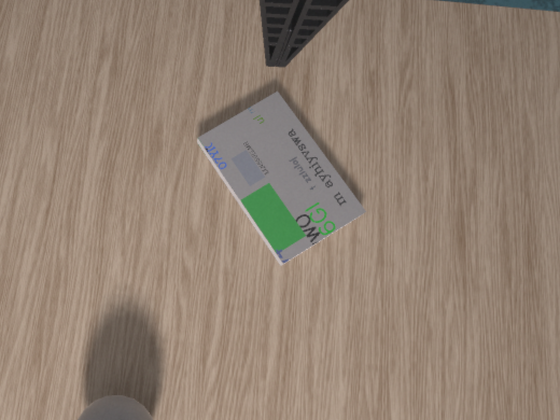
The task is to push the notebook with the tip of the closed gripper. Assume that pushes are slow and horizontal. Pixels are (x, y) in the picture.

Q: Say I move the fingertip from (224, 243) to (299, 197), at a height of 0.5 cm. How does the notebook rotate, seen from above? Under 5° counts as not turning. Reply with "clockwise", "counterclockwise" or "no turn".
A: counterclockwise

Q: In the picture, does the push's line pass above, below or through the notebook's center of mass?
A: Below it

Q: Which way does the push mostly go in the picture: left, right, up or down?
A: right
